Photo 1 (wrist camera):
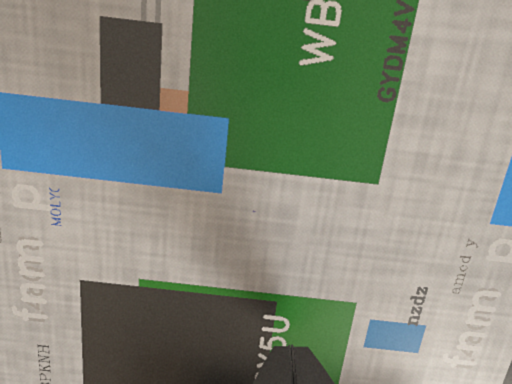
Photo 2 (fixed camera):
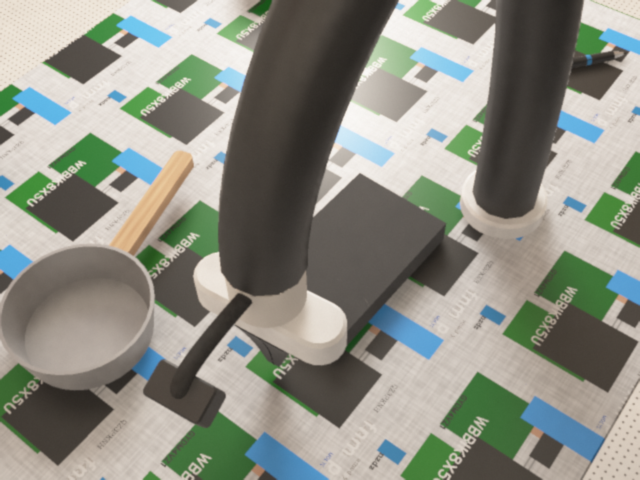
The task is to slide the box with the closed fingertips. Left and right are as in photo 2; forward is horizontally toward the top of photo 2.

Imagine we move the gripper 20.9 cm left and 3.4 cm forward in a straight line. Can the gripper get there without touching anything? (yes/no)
no
